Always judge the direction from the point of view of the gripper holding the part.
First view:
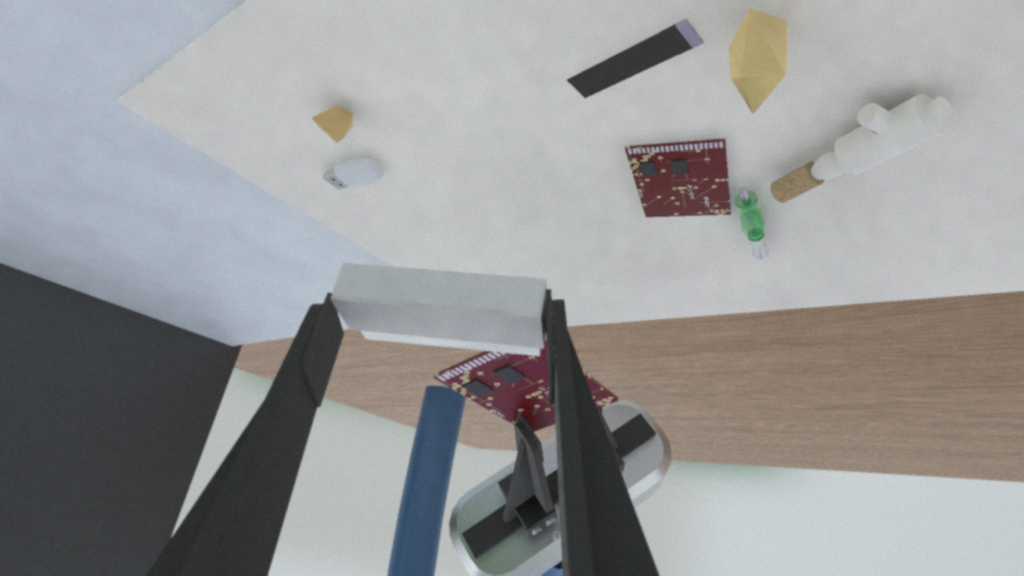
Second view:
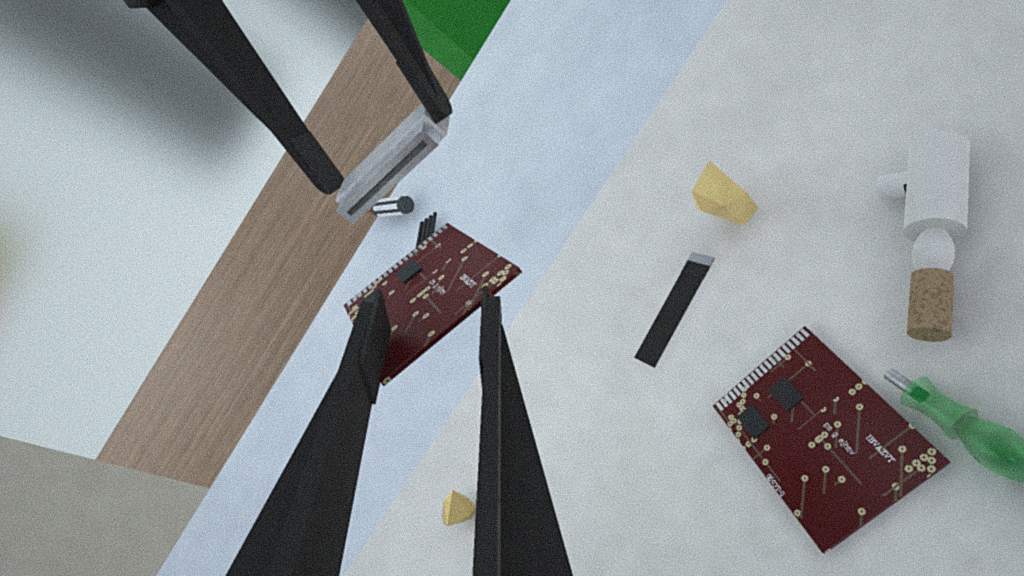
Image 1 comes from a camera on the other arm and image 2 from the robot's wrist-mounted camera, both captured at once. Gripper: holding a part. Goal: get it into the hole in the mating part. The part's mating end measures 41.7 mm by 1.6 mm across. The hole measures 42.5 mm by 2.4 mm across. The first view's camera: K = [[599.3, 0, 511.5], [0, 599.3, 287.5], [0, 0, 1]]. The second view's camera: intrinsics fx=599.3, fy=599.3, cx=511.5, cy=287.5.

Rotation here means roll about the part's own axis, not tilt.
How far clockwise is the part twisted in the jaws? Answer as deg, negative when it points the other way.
-31.7
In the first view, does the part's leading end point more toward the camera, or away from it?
toward
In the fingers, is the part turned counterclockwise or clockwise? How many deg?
counterclockwise, 31.7°
